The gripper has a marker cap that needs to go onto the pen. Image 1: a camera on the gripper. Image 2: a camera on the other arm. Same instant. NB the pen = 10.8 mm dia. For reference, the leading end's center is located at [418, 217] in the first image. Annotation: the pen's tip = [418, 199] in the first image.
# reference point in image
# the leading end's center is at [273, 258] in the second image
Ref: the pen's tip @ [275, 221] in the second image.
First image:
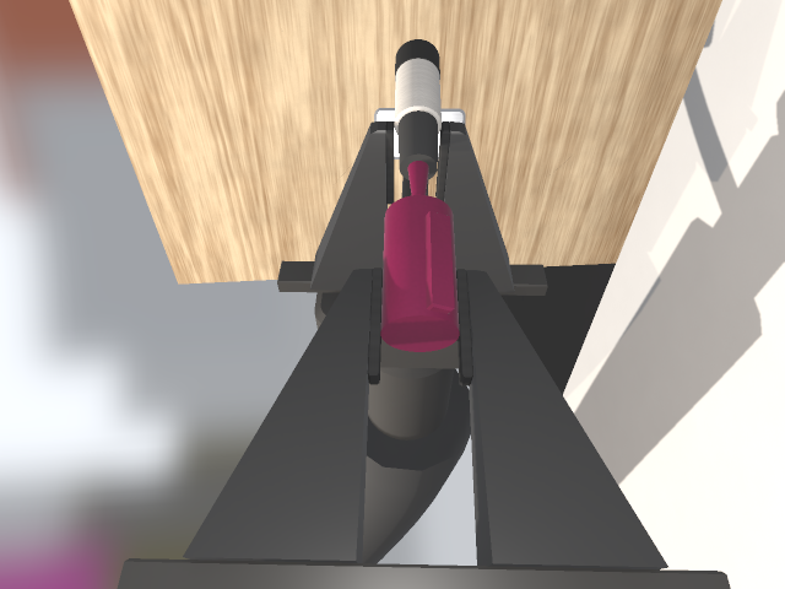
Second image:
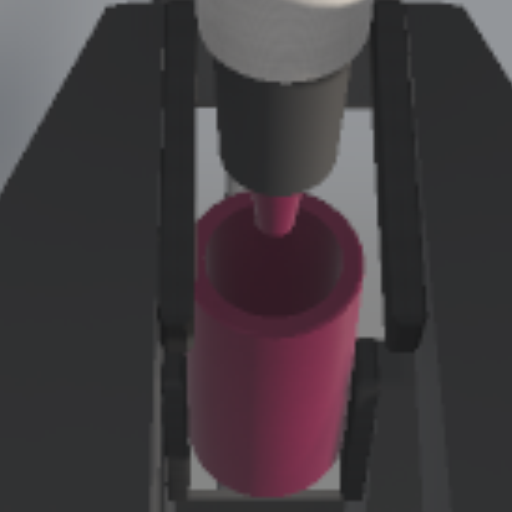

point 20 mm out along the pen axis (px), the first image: [419, 265]
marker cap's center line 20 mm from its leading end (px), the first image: [419, 287]
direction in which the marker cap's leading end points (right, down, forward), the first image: [0.02, -0.85, 0.53]
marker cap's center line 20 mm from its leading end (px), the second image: [268, 370]
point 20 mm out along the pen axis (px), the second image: [270, 339]
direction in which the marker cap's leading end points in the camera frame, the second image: [0.00, -0.64, -0.76]
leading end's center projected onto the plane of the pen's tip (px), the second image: [275, 221]
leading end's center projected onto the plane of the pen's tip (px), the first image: [418, 199]
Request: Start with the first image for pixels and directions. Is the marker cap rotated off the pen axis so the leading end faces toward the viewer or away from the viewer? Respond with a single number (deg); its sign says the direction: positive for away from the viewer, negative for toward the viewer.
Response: 0
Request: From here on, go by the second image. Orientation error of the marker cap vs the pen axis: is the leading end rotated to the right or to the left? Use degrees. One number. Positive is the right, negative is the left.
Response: 0
